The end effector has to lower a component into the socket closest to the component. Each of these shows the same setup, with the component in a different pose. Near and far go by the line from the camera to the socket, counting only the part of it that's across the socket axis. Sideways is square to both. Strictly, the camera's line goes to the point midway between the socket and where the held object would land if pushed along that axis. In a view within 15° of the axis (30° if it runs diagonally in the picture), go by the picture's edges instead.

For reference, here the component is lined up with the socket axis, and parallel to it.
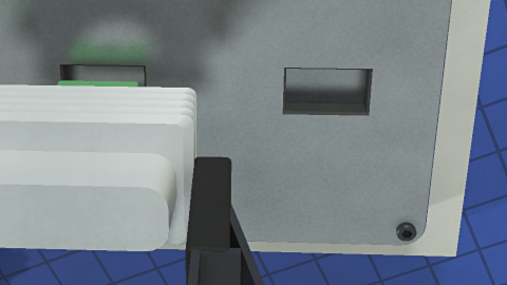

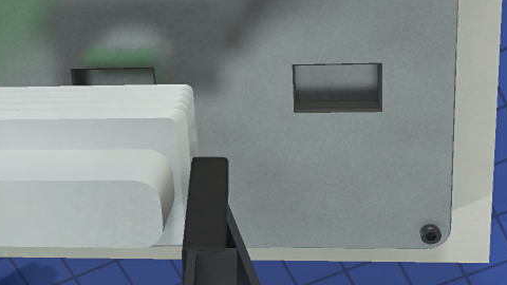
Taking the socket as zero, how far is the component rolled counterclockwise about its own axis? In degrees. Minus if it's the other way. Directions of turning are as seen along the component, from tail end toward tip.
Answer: 0

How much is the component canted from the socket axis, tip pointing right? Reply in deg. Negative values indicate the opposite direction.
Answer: 0

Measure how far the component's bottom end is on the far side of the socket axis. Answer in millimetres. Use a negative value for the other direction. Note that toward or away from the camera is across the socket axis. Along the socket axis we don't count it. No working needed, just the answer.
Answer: 0

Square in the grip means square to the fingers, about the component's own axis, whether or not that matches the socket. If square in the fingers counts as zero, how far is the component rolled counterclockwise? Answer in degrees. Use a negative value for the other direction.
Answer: 4
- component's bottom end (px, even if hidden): (107, 105)
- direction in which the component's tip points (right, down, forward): [0.11, -0.30, 0.95]

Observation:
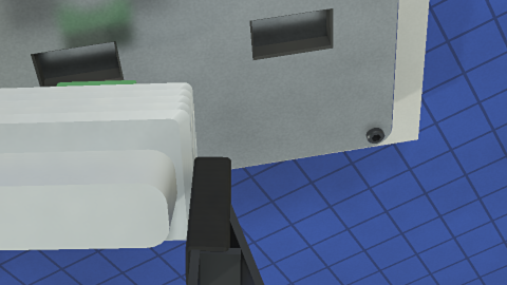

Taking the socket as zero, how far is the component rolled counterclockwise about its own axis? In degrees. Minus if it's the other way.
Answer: -3

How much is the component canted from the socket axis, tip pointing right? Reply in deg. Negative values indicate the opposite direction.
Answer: 10

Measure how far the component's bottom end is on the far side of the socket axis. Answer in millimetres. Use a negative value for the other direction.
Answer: 0

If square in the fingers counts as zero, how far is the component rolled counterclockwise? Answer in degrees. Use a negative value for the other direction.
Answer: 3
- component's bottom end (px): (100, 99)
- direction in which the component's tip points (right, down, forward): [0.05, -0.35, 0.93]

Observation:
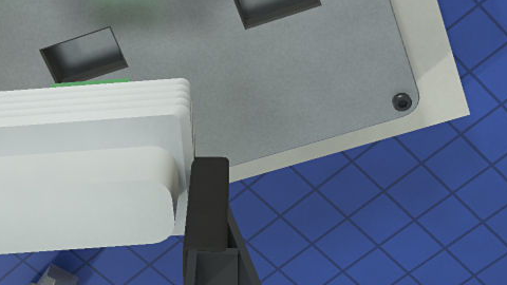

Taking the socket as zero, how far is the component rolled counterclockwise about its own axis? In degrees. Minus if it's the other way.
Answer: -16

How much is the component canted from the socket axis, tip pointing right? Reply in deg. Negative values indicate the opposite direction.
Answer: -3

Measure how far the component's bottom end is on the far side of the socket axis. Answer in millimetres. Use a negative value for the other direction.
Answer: -5

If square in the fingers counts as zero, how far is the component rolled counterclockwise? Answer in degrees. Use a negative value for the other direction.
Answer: 4
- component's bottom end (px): (93, 99)
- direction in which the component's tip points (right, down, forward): [-0.01, -0.36, 0.93]

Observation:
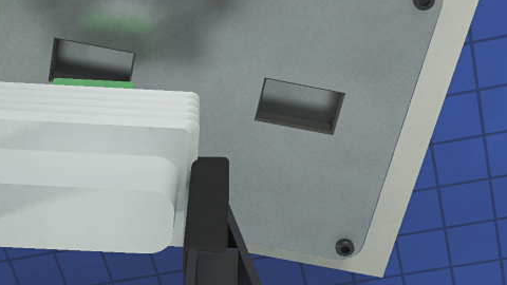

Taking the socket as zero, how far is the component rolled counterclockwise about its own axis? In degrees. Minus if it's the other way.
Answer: 7

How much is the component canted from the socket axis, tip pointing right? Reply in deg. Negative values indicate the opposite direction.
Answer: -3

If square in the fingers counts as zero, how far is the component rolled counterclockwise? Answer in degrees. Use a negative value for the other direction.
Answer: -4
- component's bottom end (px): (94, 98)
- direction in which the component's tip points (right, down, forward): [-0.01, -0.36, 0.93]
